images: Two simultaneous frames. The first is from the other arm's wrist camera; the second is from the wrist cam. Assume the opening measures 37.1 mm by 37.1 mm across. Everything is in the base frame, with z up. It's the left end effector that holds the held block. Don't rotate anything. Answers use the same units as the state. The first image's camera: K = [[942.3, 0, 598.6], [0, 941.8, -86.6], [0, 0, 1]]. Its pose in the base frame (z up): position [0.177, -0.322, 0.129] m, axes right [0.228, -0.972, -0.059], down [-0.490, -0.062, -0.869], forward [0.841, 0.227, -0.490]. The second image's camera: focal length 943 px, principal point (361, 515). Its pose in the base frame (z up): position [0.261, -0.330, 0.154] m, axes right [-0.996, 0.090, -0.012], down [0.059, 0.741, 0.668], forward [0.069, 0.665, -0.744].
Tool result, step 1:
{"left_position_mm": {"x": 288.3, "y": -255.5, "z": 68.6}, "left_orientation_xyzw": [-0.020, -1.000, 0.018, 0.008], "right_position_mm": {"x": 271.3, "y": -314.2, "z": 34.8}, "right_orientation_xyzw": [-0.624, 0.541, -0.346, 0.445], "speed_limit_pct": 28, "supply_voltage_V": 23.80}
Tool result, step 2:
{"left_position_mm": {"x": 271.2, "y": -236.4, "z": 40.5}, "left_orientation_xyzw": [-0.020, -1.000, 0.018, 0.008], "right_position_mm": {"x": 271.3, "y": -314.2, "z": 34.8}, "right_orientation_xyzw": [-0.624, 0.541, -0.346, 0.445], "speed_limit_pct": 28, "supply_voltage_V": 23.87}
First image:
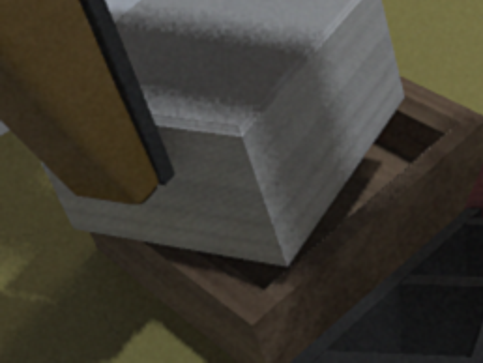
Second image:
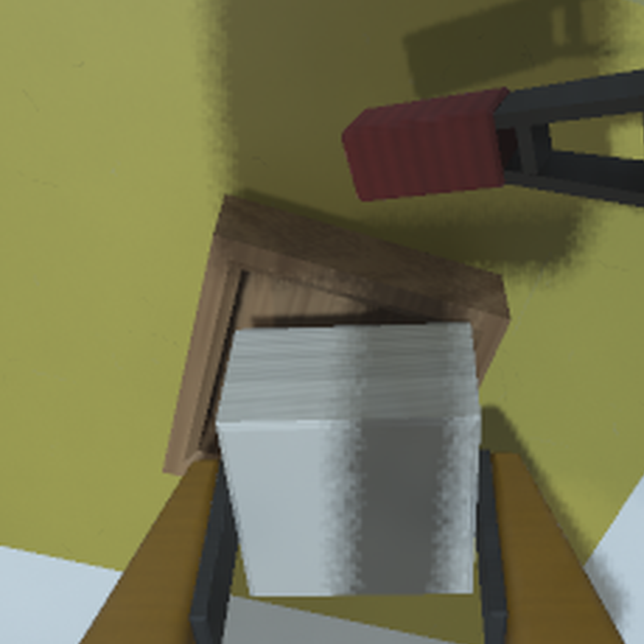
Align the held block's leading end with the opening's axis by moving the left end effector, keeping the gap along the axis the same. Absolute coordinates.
{"x": 276.8, "y": -238.2, "z": 40.5}

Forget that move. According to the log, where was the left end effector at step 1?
{"x": 288.3, "y": -255.5, "z": 68.6}
